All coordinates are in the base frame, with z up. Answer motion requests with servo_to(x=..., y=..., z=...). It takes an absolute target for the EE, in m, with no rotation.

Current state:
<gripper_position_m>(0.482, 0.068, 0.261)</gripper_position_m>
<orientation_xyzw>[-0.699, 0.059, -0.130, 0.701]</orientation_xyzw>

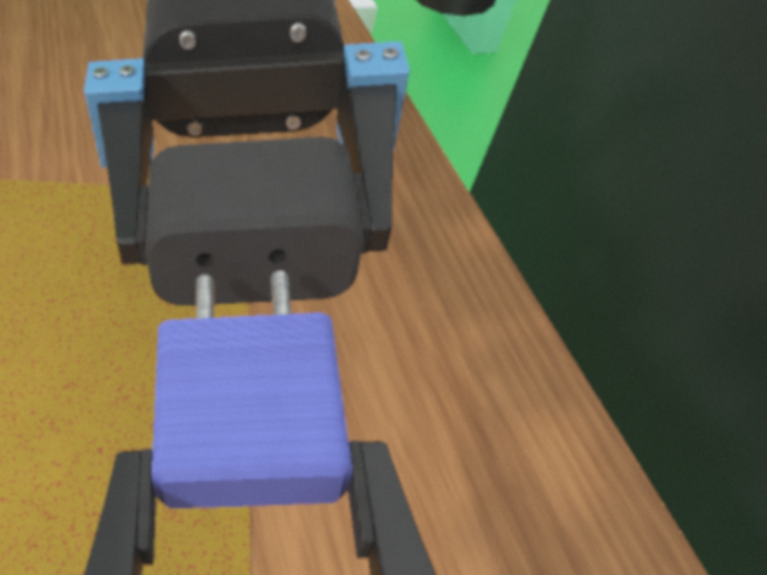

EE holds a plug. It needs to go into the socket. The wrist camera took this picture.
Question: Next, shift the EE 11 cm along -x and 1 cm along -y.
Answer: servo_to(x=0.372, y=0.058, z=0.261)
